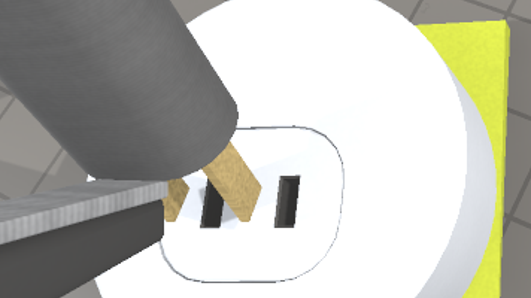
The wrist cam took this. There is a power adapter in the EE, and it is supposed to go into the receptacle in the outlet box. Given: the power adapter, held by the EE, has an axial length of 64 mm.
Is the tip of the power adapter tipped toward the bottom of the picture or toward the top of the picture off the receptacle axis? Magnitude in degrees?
20° down
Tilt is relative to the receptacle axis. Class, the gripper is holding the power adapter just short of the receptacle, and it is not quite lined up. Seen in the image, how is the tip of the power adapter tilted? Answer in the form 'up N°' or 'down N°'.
down 20°
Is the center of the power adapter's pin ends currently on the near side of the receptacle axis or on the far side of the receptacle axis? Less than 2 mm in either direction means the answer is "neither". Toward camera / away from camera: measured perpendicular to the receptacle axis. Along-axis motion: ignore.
Far side
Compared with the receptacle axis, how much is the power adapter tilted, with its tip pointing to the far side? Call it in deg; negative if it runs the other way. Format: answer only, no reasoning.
-9
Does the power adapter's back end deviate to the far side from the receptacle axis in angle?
Yes
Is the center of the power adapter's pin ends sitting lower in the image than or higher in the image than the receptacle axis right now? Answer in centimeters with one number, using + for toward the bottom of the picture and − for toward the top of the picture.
+0.2
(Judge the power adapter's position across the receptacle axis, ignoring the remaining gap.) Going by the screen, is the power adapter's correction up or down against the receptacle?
The correction is up on the screen.
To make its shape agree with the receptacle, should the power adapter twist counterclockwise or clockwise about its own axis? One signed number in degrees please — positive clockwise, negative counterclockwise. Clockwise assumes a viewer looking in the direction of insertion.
-1
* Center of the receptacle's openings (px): x=250, y=202
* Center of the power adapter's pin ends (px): x=215, y=205
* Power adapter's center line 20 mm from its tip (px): x=156, y=129
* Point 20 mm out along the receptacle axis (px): x=184, y=174
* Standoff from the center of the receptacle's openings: 0.3 cm
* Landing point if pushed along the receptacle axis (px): x=223, y=208
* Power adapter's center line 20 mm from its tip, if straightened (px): x=143, y=178
